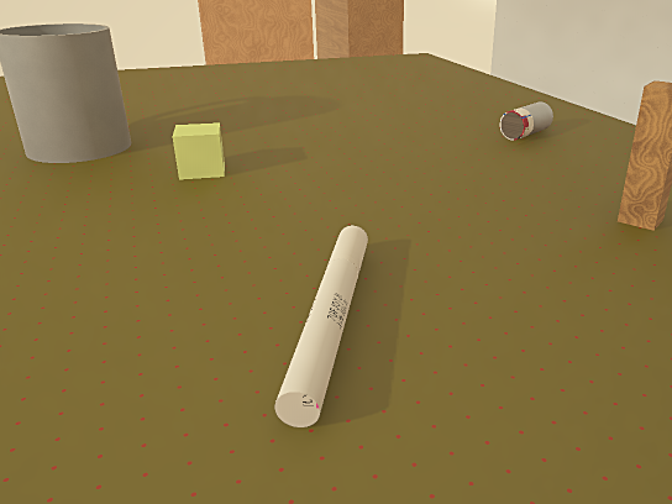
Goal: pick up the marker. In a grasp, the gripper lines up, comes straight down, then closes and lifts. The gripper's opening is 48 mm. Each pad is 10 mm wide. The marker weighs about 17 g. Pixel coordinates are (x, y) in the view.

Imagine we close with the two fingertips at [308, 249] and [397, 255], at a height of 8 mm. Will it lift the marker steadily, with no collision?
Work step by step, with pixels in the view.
Way in: clear.
The fingers overlap it by 8 mm from their tips.
Width at the pads: 16 mm
Once gripped, the pads press on it head-on.
Weight: about 17 g
Center of mass: [331, 304], 53 mm horizontally from the middle of where it's gripped
The pads can hold that.
Answer: Yes.
